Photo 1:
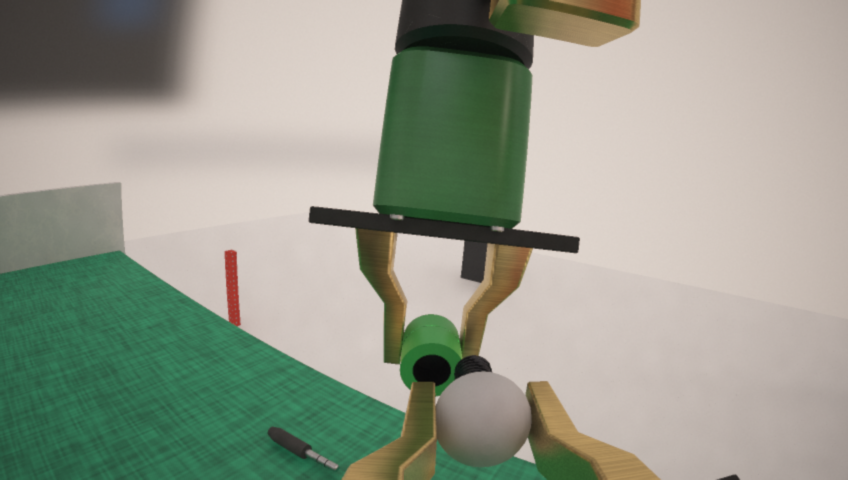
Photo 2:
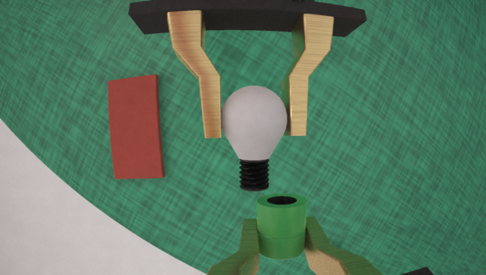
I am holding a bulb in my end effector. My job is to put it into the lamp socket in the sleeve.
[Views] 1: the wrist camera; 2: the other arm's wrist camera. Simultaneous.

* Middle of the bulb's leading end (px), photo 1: (472, 370)
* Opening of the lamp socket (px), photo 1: (431, 371)
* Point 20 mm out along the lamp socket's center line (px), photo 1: (432, 405)
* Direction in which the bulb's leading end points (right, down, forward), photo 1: [0.01, -0.19, 0.98]
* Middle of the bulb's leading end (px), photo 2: (254, 187)
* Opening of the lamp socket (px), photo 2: (281, 200)
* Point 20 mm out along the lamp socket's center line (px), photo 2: (282, 154)
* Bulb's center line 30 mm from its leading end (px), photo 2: (253, 111)
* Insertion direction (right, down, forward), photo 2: [0.02, 1.00, 0.03]
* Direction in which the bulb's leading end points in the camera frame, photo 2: [0.01, 1.00, 0.08]
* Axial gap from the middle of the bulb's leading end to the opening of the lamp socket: 8 mm
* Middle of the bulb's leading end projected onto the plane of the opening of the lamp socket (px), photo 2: (254, 205)
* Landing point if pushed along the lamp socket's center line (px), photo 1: (470, 358)
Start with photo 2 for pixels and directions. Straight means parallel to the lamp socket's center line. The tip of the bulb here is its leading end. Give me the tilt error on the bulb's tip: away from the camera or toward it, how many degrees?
Away from the camera, 3°
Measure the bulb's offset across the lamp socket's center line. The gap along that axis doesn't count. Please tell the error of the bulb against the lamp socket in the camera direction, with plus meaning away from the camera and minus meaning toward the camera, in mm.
-7 mm
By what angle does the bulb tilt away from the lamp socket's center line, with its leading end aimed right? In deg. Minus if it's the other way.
-1
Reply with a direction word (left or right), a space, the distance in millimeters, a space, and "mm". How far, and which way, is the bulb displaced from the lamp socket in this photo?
left 11 mm
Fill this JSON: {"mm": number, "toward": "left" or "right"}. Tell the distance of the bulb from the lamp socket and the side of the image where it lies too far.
{"mm": 11, "toward": "left"}
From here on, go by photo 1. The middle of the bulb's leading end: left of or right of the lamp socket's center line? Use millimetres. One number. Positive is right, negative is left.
13
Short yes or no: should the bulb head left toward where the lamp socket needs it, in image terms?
Yes
